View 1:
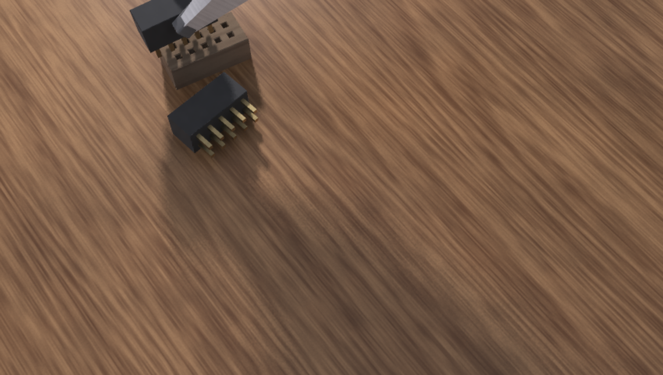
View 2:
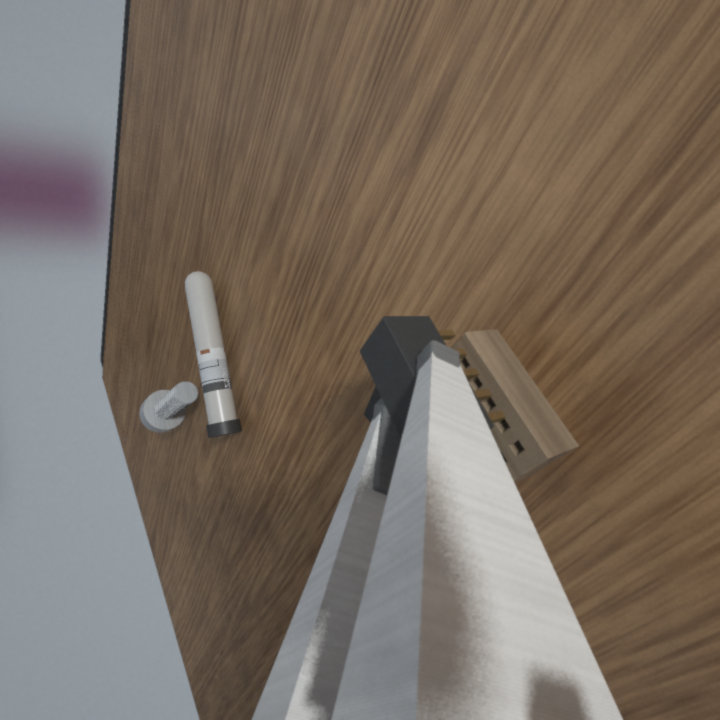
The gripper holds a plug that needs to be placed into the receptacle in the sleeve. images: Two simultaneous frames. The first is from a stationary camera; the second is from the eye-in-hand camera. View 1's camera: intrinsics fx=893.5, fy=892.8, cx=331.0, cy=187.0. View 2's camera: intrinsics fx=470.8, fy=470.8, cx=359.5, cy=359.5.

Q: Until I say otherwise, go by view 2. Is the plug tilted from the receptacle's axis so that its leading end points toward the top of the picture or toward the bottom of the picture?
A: Down
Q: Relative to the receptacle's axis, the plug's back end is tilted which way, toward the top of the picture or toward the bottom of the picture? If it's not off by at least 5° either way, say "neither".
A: neither
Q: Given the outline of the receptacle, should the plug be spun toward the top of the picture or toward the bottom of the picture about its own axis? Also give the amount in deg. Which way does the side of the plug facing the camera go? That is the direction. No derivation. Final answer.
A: 1° down
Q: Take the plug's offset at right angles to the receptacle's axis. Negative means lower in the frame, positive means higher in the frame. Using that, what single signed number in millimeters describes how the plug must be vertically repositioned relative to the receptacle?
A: -10.4 mm
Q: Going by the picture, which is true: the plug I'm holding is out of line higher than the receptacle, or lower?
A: higher
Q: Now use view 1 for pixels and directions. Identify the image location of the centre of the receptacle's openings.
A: (201, 40)
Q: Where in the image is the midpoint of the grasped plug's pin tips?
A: (182, 38)
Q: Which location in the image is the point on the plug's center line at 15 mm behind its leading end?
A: (176, 21)
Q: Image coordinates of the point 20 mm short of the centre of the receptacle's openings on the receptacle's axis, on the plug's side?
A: (196, 16)
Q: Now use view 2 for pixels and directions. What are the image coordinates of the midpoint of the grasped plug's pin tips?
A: (468, 380)
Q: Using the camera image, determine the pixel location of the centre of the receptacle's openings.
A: (481, 410)
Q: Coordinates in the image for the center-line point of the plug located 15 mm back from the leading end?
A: (434, 384)
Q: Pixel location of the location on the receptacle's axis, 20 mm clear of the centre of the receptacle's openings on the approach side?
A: (439, 420)
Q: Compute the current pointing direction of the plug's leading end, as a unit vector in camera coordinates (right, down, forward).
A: [0.82, -0.06, 0.57]
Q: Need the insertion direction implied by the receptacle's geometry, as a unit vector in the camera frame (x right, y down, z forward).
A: [0.79, -0.09, 0.61]
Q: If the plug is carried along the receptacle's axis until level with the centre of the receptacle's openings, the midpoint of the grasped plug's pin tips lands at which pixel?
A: (473, 379)
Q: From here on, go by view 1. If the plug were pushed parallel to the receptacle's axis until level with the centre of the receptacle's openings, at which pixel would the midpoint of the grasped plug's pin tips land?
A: (183, 41)
